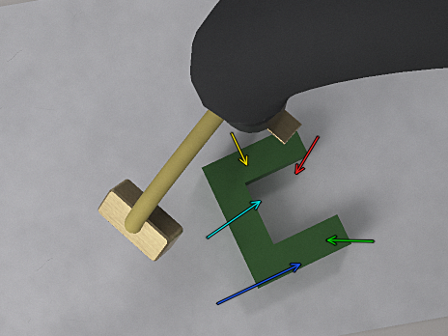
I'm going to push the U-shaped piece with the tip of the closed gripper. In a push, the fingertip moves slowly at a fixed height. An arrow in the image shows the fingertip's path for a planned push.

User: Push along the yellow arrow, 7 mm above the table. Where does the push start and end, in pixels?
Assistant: From [231, 133] to [246, 164]

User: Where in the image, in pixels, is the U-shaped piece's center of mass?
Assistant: [268, 210]

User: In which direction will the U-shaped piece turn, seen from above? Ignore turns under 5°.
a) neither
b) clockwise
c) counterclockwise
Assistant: a
